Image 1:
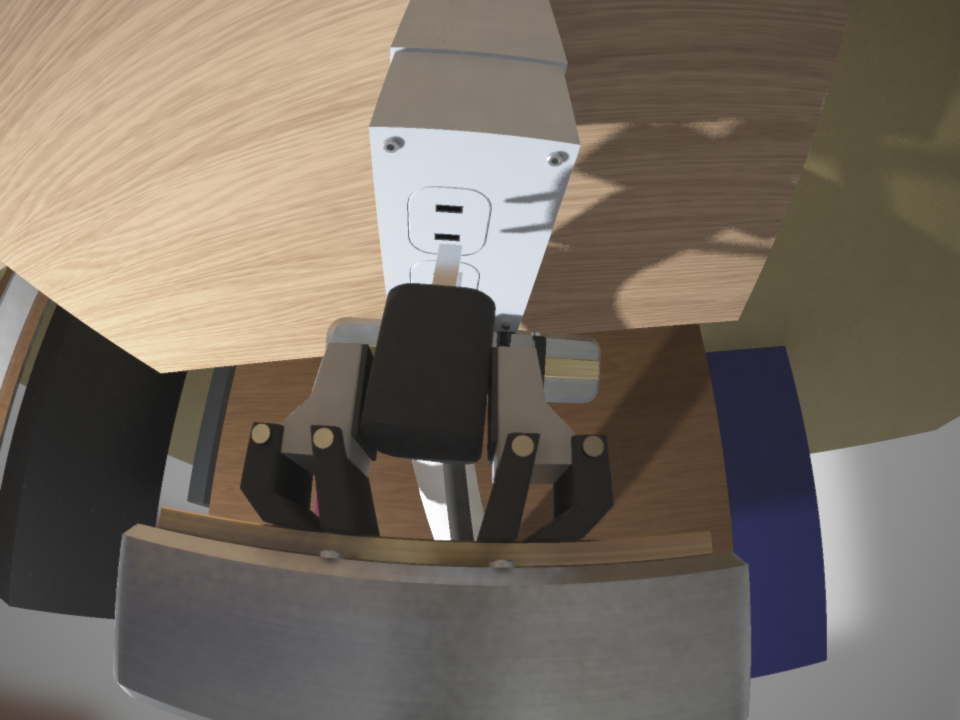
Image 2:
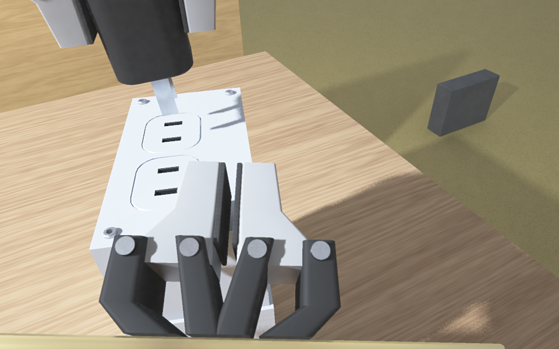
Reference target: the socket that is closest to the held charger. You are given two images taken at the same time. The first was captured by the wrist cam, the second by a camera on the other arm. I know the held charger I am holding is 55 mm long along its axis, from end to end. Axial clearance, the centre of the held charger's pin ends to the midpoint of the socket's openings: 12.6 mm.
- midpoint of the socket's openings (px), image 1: (448, 223)
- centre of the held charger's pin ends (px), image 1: (451, 259)
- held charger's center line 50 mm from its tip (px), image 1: (426, 427)
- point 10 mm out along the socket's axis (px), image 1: (446, 248)
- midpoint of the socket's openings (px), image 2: (172, 131)
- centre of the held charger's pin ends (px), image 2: (170, 106)
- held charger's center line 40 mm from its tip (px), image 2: (137, 6)
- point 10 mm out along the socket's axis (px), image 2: (167, 111)
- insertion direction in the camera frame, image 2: [0.04, 0.78, 0.63]
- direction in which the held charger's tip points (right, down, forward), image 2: [0.11, 0.75, 0.65]
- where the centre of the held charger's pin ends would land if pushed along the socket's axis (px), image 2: (176, 132)
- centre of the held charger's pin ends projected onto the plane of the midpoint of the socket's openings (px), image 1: (454, 227)
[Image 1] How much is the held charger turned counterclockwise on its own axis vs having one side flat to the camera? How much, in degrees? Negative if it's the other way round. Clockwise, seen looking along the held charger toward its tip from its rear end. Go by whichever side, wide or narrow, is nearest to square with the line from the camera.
7
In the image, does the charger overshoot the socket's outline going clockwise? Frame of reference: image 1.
No.
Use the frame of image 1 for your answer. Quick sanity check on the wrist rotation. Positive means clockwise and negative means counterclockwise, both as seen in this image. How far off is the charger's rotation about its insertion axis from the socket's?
-4°
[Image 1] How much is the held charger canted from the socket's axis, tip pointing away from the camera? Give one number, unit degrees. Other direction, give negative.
-1
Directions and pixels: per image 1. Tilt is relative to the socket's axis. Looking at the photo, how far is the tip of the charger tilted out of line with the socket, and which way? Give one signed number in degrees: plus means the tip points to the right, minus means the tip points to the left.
4°
